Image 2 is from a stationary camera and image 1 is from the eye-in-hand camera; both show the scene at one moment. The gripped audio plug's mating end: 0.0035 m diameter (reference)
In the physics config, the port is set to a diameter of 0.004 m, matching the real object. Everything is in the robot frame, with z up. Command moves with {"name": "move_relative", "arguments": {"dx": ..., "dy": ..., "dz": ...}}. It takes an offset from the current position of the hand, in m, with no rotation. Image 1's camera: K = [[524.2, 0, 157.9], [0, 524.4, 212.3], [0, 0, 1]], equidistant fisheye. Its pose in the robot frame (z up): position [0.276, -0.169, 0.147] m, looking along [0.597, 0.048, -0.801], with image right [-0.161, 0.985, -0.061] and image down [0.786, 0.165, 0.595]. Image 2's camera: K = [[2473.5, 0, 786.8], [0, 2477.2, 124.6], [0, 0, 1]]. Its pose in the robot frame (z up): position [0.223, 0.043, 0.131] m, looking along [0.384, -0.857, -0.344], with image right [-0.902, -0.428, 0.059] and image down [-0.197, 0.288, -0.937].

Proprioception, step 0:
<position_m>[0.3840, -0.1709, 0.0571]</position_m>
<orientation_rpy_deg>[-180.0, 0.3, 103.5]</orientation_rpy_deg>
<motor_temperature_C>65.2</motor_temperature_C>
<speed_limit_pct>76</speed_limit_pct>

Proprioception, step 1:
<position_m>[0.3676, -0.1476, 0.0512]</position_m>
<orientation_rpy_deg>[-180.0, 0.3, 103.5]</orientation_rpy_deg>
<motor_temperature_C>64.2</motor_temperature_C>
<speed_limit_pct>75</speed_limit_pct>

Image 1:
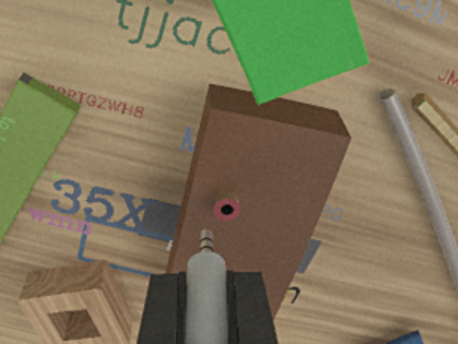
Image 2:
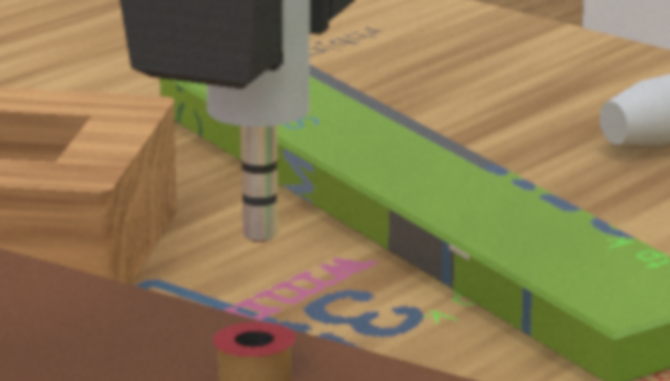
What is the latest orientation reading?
[-180.0, 0.3, 103.5]

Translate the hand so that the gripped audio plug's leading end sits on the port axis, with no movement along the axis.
{"name": "move_relative", "arguments": {"dx": -0.0033, "dy": 0.0056, "dz": 0.0000}}

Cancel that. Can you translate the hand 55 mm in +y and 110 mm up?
{"name": "move_relative", "arguments": {"dx": 0.0000, "dy": 0.0550, "dz": 0.1100}}
